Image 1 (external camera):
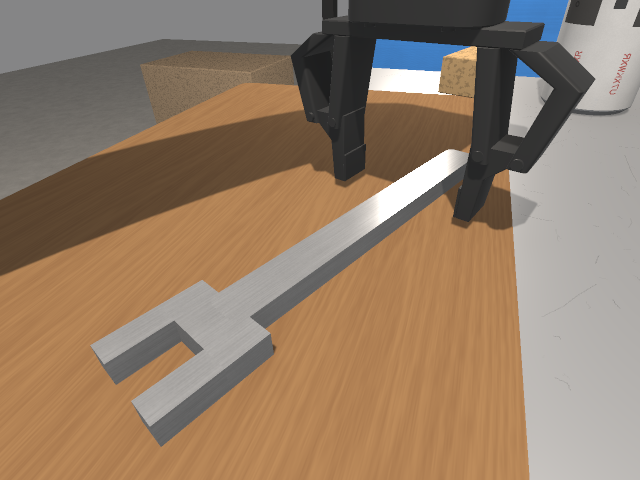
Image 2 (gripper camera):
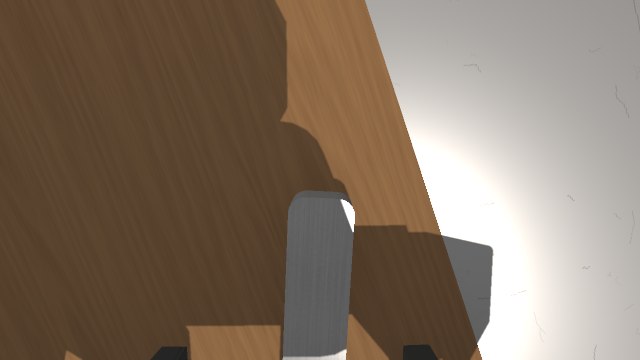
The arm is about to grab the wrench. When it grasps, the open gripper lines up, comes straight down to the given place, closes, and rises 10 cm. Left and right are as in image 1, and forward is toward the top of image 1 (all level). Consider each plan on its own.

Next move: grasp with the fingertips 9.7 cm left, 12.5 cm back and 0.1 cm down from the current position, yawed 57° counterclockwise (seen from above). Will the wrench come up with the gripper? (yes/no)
no

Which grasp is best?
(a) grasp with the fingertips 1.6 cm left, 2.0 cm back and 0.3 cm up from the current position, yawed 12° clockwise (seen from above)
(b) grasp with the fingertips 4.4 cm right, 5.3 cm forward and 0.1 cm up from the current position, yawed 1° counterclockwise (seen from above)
(a)

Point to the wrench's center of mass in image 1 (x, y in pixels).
(338, 244)

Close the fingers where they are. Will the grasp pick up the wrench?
Yes.

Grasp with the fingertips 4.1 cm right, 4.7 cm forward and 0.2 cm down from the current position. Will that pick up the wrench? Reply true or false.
false

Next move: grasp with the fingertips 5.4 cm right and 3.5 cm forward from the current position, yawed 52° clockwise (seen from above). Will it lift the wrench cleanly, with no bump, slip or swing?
No.

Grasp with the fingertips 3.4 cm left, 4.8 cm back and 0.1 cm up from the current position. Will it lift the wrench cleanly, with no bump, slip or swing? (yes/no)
yes

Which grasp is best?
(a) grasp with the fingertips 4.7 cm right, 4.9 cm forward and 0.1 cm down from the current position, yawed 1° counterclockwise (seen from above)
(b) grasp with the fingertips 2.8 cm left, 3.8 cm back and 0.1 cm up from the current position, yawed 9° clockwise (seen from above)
(b)

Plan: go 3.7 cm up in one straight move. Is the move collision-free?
Yes

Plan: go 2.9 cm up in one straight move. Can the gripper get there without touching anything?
Yes.

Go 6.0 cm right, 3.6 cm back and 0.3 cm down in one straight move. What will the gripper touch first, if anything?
The wrench

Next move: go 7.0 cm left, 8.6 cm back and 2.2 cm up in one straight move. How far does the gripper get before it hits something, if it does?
All the way
